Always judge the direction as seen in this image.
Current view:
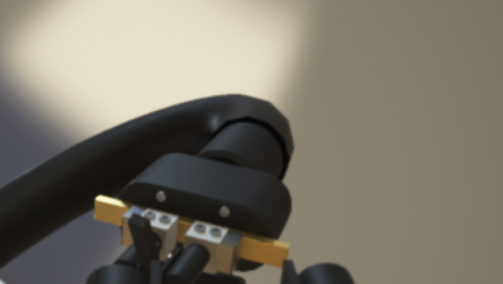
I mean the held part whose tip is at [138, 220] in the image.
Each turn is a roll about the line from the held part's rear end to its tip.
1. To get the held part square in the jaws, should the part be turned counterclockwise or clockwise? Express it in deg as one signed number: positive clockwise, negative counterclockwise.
-10
